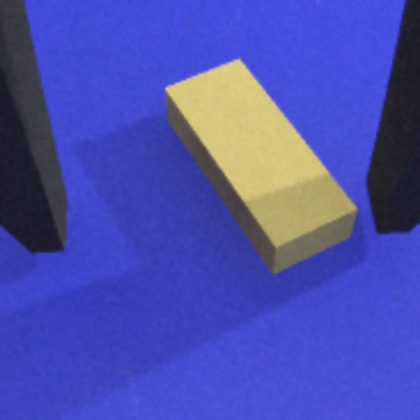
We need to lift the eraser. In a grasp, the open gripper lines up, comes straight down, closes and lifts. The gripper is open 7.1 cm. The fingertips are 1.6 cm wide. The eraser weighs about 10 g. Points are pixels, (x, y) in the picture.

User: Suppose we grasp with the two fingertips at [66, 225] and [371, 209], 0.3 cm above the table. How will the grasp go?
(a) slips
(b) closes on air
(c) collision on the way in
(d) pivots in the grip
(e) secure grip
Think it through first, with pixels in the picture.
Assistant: Way in: clear.
The fingers overlap it by 0.8 cm from their tips.
Width at the pads: 2.3 cm
Once gripped, the pads press on it head-on.
Weight: about 10 g
Center of mass: [254, 160], 1.6 cm horizontally from the middle of where it's gripped
The pads can hold that.
Answer: e
